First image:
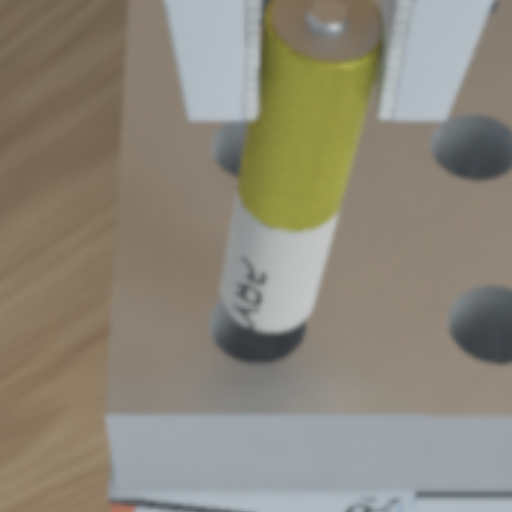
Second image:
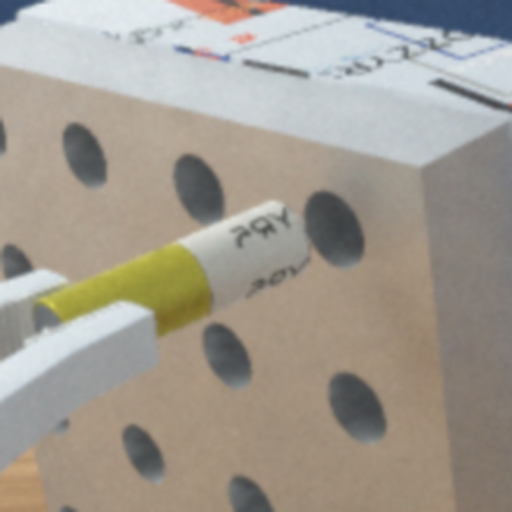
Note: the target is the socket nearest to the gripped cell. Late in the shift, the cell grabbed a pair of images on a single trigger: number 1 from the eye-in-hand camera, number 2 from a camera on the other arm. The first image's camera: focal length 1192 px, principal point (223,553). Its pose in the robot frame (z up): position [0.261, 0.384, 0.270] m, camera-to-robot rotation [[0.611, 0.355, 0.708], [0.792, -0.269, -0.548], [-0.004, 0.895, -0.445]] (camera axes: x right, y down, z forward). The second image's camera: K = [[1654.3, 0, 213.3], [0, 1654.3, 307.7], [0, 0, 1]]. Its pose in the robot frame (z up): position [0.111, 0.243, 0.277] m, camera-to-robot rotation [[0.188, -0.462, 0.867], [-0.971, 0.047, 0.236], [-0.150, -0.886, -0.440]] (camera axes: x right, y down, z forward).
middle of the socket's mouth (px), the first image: (257,323)
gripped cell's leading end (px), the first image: (266,296)
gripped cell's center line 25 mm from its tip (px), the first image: (292,177)
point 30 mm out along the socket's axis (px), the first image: (262,190)
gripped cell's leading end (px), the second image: (287,236)
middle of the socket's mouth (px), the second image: (333,230)
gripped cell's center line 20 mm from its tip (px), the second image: (198,276)
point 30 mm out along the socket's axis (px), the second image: (214,293)
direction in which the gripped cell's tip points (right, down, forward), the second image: [0.81, -0.37, 0.46]
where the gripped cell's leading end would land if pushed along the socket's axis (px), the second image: (327,216)
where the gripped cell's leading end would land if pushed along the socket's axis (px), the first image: (265,337)
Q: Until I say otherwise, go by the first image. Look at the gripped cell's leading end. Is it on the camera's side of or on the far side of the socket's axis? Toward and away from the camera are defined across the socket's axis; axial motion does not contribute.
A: camera's side
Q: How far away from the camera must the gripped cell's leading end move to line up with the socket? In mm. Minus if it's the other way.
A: +3
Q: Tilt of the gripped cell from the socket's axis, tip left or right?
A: left
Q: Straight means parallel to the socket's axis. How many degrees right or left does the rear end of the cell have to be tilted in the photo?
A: 6° left.
